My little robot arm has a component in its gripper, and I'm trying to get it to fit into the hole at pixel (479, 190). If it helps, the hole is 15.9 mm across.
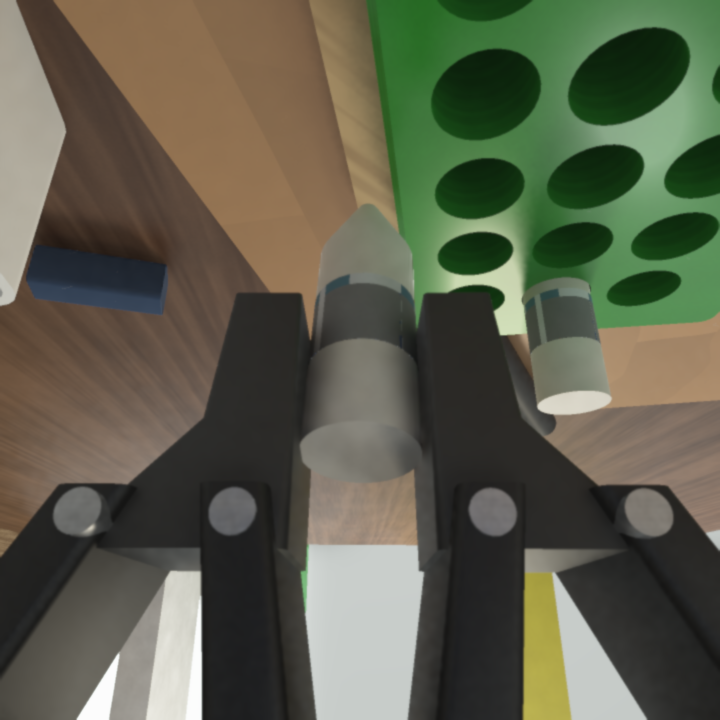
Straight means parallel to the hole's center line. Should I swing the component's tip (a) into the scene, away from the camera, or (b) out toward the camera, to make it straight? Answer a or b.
b

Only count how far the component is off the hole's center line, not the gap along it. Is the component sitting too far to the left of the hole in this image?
Yes

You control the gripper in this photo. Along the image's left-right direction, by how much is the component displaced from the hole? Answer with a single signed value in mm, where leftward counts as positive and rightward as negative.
+20 mm
